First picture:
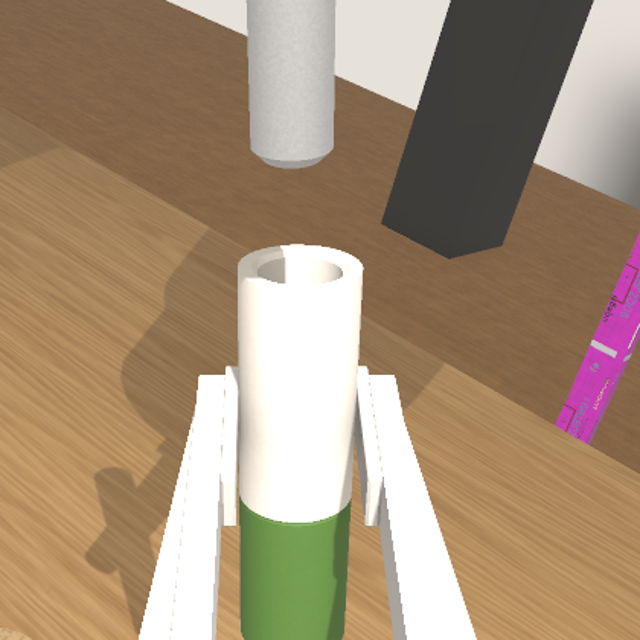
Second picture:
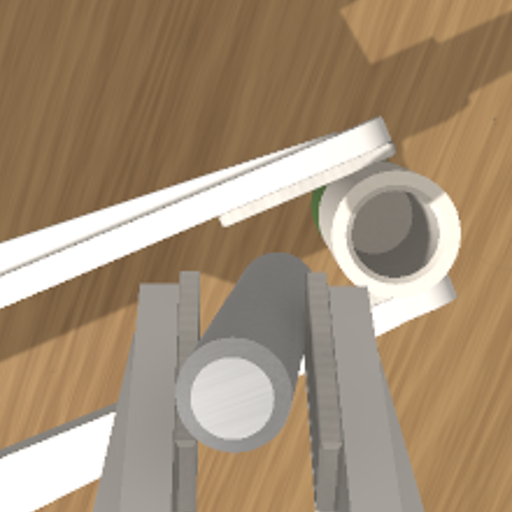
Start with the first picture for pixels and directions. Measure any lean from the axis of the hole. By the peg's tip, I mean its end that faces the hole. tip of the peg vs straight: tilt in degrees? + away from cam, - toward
+4°
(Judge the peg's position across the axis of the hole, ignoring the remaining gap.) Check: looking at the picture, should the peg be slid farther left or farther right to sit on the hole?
Farther right
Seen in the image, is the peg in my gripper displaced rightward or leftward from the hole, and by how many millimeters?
Leftward, 1.5 mm
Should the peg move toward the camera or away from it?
away
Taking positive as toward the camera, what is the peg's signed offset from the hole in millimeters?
+19.3 mm
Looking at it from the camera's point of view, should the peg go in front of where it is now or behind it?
behind
